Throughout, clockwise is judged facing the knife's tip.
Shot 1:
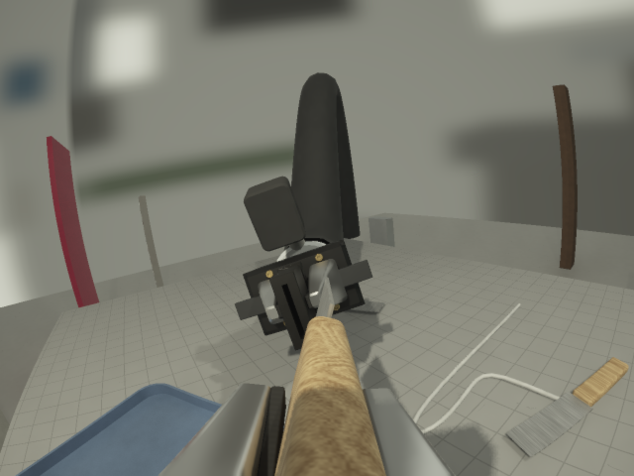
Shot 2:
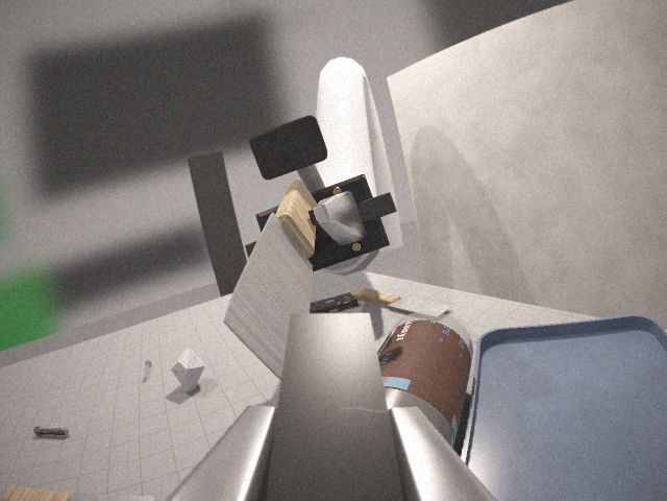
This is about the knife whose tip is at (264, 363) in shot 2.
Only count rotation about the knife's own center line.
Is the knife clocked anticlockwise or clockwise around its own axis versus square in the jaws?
Anticlockwise
